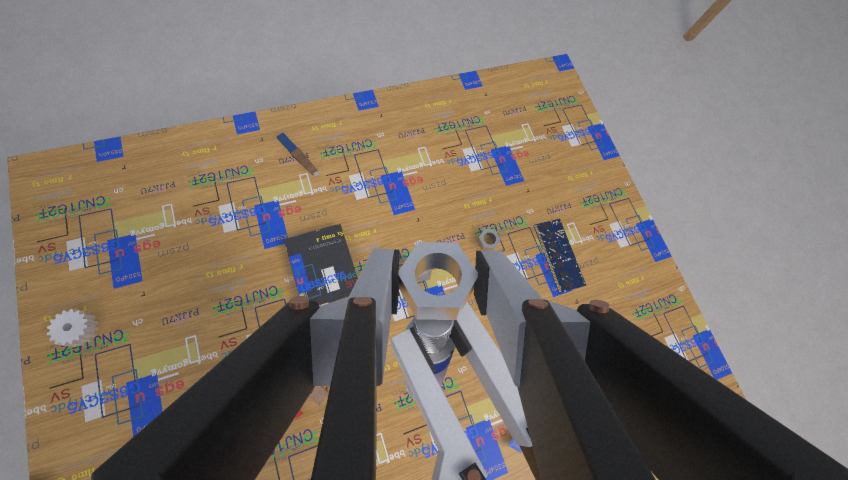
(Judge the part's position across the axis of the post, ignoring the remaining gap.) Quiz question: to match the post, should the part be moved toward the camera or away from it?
Toward it
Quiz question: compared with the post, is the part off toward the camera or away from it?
Away from it
